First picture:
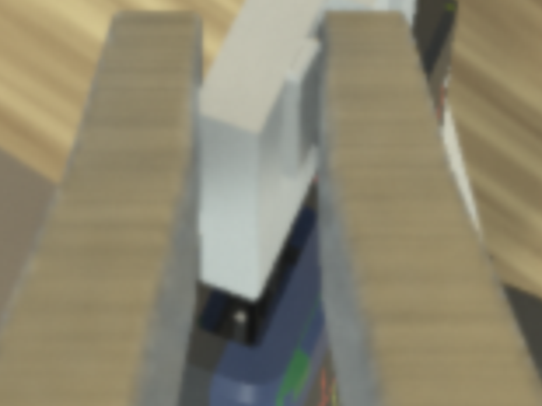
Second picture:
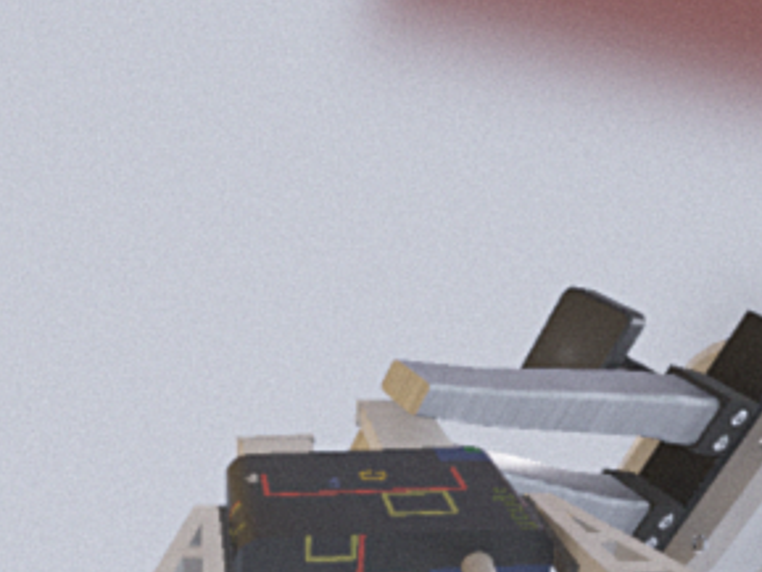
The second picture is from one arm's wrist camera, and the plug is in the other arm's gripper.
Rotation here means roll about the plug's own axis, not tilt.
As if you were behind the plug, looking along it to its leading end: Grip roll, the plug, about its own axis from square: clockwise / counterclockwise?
clockwise
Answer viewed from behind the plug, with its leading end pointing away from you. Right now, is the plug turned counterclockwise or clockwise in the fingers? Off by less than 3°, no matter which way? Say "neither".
clockwise
